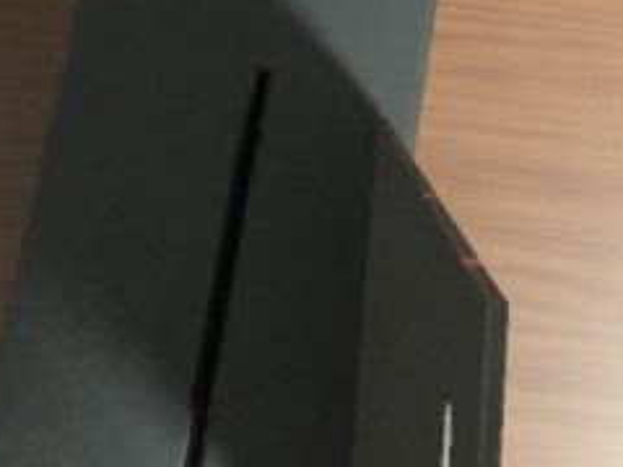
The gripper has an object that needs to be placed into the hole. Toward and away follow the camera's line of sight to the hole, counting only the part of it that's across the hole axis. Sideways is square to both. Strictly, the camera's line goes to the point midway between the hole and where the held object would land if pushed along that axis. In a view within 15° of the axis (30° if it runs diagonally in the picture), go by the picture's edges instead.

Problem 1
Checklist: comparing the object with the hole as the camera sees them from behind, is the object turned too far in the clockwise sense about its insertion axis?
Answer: No
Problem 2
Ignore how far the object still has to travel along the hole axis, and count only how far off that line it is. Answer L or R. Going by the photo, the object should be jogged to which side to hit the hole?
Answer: L
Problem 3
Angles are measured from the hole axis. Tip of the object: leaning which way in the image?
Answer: Left
